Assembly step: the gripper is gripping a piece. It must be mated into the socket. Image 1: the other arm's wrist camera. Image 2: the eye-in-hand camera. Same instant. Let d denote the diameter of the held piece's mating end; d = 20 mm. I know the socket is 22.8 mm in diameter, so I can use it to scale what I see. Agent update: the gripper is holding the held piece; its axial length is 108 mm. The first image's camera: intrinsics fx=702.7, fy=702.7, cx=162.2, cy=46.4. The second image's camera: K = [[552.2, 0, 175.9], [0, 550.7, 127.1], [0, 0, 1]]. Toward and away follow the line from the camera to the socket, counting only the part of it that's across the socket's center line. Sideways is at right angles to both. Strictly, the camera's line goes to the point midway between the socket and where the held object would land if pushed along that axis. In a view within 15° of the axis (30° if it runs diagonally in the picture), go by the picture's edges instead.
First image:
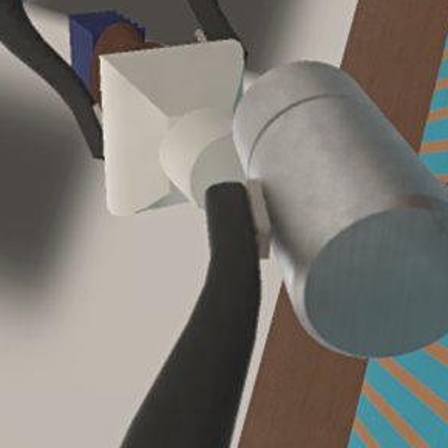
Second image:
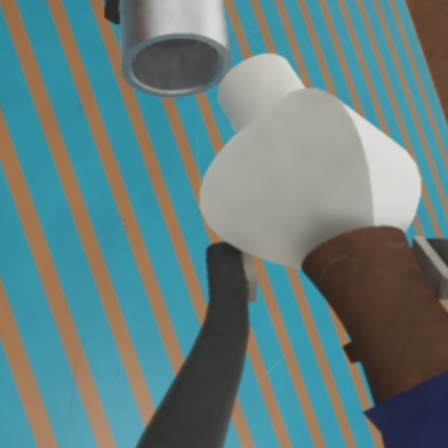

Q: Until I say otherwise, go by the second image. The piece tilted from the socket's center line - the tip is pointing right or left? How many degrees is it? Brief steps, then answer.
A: Tip at [252, 81]
50 mm back along its center line: [356, 254]
If it were straight, that would be at [283, 278]
The difference has a component of 73.9 px right
At about 4.88 px/mm, that's 73.9 / 4.88 = 15.1 mm
Its back end leans asin(15.1 / 50) = 18° that way, so its tip points left
Answer: left, 18 deg
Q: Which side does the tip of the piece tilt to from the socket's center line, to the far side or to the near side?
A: far side
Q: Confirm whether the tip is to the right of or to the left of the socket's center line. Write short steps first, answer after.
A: Tip at [252, 81], socket at [176, 68]
Gap along the axis ≈ 3.9 mm
Pushed straight in, it lands at [249, 68]
Its miss has a component of 72.8 px right
Scale that way ≈ 3.92 px/mm
Offset = 72.8 / 3.92 = 18.6 mm
Answer: right
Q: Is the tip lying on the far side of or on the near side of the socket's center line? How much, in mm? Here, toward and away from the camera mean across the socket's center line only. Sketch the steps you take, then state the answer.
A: The second image: tip at [252, 81], socket at [176, 68]
The first image: tip at [230, 174], socket at [300, 124]
Let g be the gap along the axis, d the offset away from the second image's camera, and s the offset to the right in the second image
s ≈ 18.5 mm
In the second image it looks 4.9 mm out along the axis: 0.82 g + 0.57 d - 0.05 s = 4.9
In the first image it looks -2.3 mm out along the axis: 0.51 g - 0.86 d - 0.02 s = -2.3
Solving: g = 3.9 mm, d = 4.6 mm
Answer: far side, 4.6 mm
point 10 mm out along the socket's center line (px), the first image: [288, 103]
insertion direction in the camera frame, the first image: [0.08, 0.35, -0.93]
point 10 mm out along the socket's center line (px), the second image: [179, 101]
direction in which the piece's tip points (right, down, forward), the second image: [-0.36, -0.76, 0.54]
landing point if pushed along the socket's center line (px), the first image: [233, 184]
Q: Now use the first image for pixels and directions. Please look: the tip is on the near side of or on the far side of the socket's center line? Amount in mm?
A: far side, 7.1 mm
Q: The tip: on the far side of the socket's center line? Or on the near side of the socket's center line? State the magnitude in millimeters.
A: far side, 7.1 mm
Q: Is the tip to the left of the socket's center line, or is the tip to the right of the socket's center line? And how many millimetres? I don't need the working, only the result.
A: left, 17.7 mm
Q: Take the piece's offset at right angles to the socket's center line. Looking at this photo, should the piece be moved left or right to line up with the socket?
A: It should be moved right.
